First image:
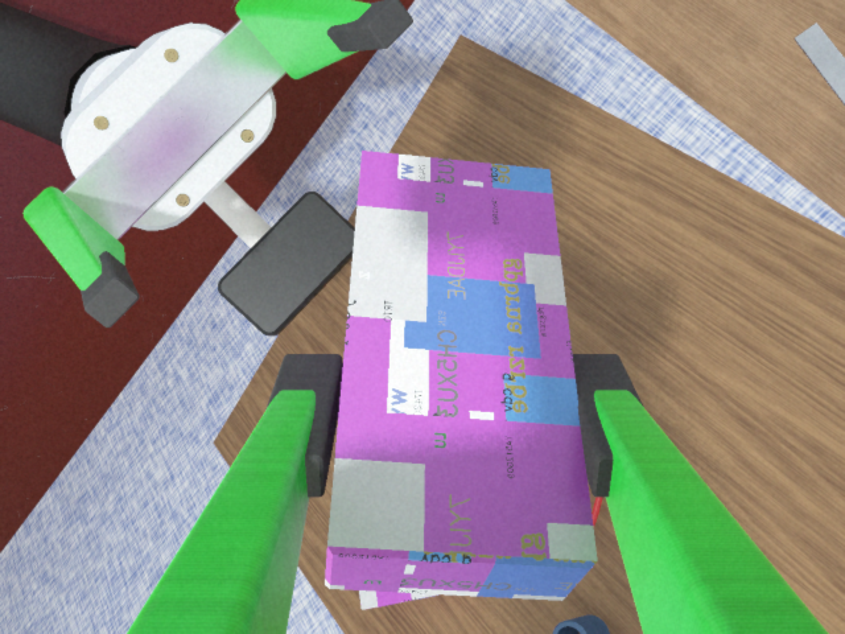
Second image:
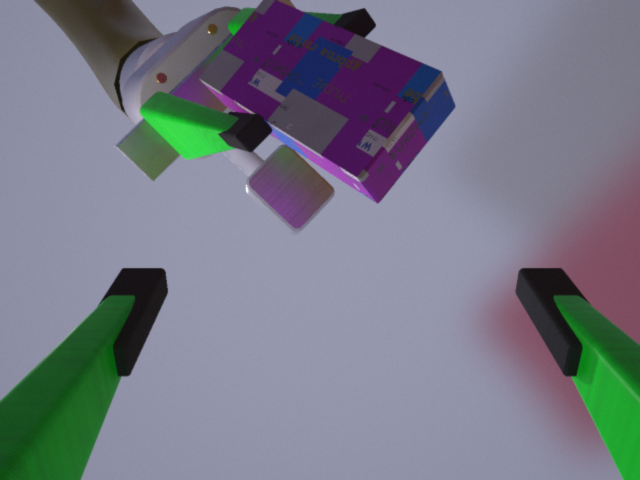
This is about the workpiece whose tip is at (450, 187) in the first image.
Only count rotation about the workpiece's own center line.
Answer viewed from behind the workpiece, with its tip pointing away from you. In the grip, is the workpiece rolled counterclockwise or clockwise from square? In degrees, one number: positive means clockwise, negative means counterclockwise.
+6.9
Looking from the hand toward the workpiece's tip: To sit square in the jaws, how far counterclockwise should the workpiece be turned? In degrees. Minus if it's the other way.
+6.9
